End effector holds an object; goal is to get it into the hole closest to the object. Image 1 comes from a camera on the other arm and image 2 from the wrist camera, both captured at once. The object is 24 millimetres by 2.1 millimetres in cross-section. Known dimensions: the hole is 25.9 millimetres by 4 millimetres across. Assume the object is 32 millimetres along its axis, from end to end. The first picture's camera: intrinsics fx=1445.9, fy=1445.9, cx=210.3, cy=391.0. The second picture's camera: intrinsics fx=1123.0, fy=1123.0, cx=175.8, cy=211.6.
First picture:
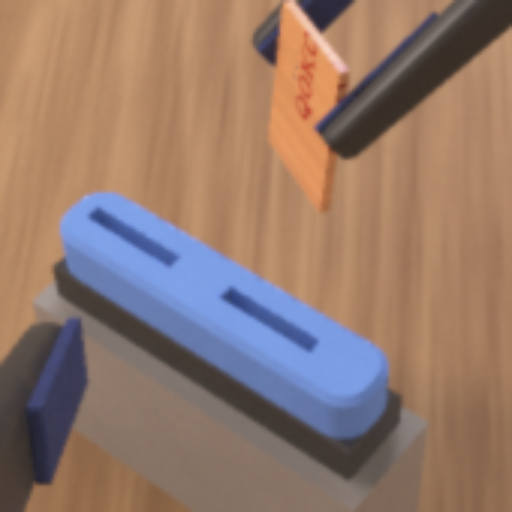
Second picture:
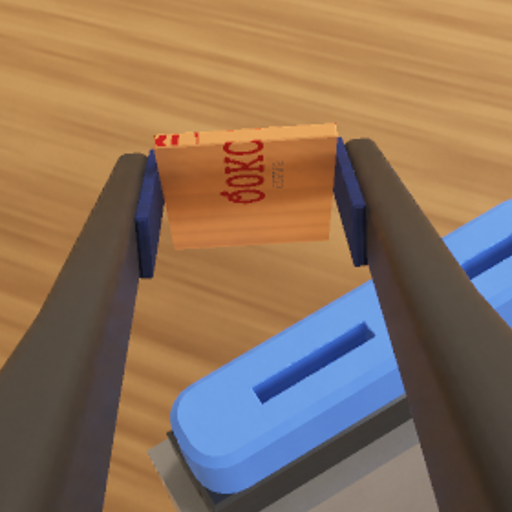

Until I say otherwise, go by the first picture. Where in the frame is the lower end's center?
(298, 175)
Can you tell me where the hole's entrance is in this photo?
(269, 318)
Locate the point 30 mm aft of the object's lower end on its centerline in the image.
(314, 44)
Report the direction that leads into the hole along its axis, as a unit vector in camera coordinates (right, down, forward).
[0.05, 0.57, 0.82]
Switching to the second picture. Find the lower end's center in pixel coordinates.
(251, 239)
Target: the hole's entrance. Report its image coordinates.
(313, 361)
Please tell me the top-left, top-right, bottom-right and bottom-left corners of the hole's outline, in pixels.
(251, 387), (363, 321), (375, 336), (261, 403)
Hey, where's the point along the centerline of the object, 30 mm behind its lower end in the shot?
(245, 142)
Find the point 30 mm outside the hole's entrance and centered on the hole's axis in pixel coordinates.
(299, 280)
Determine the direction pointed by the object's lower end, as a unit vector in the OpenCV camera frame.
[0.09, 0.45, 0.89]
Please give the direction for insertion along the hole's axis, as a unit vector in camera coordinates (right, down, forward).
[0.18, 0.57, 0.80]
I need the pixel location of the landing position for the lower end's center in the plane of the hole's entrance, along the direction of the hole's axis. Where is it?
(284, 385)
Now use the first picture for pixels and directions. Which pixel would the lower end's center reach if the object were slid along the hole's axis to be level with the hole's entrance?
(298, 330)
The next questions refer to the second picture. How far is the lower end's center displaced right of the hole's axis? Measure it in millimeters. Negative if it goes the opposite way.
-6
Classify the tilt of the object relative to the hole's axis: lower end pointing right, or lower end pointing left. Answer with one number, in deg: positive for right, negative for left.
-4
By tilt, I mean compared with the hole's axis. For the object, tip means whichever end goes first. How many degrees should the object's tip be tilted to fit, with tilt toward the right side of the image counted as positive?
4°
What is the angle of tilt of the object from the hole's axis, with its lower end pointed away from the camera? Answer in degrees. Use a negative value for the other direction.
9
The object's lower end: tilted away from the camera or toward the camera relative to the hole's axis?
away
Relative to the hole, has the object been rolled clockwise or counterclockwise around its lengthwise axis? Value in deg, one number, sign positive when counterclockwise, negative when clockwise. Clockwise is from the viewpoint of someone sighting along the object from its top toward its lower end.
-28
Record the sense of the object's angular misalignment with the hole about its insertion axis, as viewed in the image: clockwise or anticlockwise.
clockwise
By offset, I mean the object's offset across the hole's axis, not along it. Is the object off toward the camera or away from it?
toward
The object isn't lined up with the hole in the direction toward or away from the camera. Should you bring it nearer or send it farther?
Farther
